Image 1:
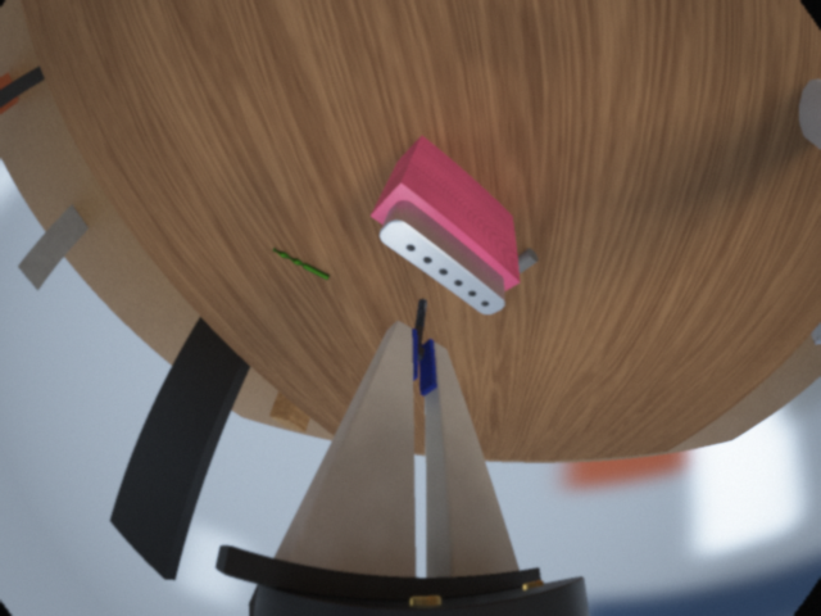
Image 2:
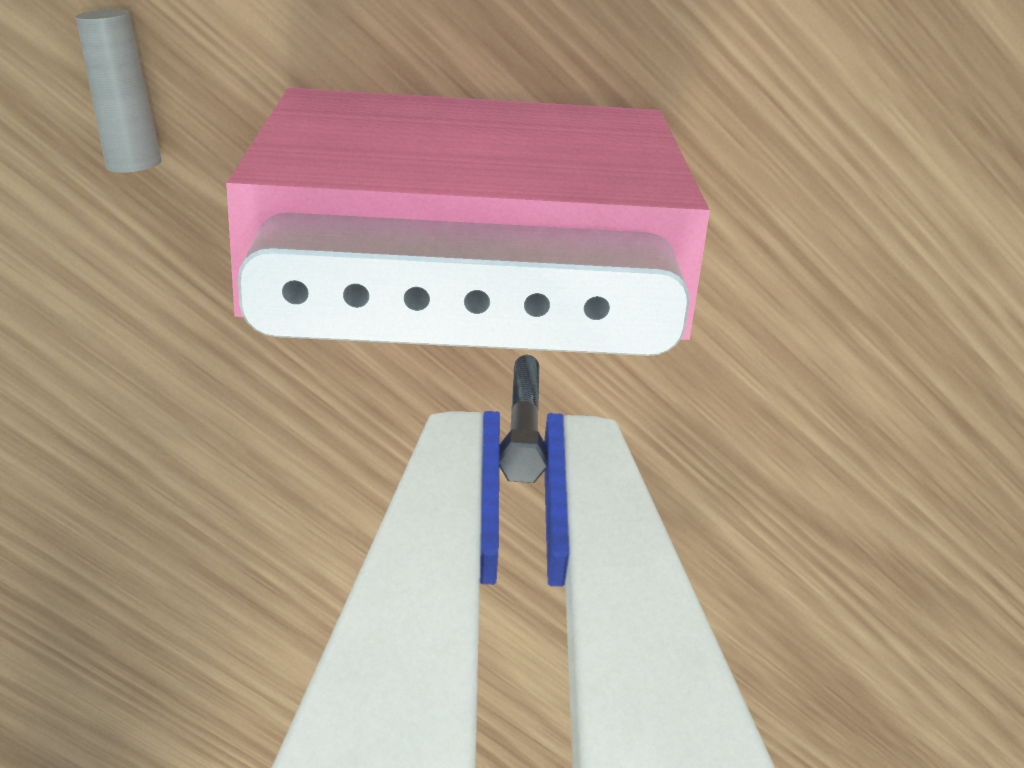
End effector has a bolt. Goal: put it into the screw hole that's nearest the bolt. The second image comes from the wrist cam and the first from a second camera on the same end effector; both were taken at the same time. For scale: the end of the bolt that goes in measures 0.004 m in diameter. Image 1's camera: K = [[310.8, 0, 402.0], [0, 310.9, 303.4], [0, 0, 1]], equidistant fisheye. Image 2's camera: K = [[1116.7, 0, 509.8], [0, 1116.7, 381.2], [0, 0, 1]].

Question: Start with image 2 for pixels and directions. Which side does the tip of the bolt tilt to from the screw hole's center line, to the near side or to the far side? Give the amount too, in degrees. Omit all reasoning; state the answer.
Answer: 0°
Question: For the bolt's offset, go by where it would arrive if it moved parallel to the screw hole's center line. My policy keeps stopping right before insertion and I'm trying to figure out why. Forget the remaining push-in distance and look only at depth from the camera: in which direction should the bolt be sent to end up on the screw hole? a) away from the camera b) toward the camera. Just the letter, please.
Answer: a
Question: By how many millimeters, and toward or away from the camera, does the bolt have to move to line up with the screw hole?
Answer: 1.1 mm away from the camera.
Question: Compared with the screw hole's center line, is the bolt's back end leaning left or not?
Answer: Yes
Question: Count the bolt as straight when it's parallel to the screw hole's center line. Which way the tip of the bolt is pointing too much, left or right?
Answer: It points too much to the right.
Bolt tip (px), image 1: (423, 301)
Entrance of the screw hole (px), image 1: (427, 260)
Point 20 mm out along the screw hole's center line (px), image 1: (421, 290)
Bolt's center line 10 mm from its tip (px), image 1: (420, 319)
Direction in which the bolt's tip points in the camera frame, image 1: [0.15, -0.78, 0.61]
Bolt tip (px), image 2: (526, 365)
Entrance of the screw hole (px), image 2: (537, 305)
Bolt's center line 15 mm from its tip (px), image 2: (524, 414)
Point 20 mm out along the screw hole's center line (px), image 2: (541, 357)
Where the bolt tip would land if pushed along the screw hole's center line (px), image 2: (523, 300)
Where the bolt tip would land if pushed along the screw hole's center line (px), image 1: (430, 263)
